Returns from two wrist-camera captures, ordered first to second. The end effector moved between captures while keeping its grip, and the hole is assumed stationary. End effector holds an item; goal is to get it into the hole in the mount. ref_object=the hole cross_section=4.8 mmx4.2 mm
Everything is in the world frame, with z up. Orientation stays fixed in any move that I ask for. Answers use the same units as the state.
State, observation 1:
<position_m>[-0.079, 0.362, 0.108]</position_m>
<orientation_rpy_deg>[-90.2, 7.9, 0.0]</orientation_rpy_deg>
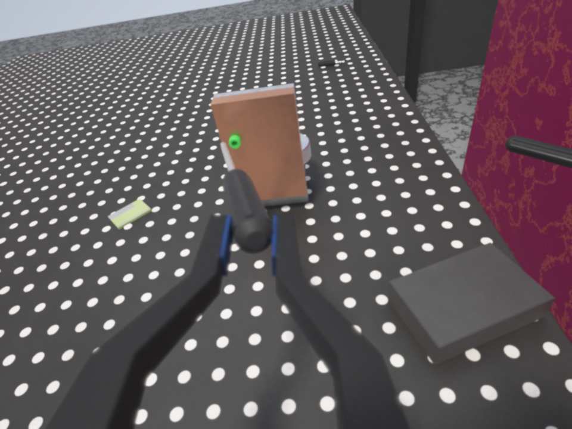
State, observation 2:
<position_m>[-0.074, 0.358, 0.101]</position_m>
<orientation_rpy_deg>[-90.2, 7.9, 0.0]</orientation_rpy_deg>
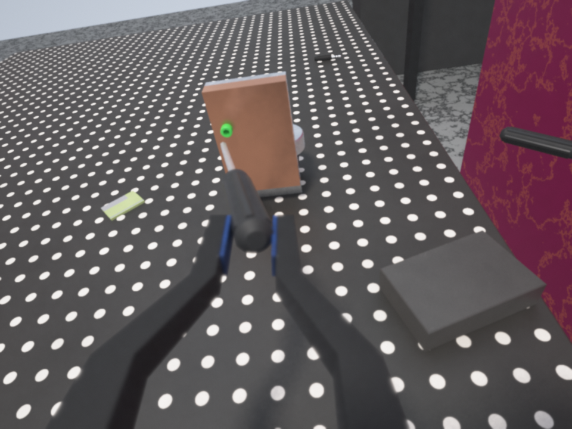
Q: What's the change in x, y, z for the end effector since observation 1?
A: [0.005, -0.004, -0.007]
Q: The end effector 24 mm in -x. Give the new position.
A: [-0.098, 0.358, 0.101]
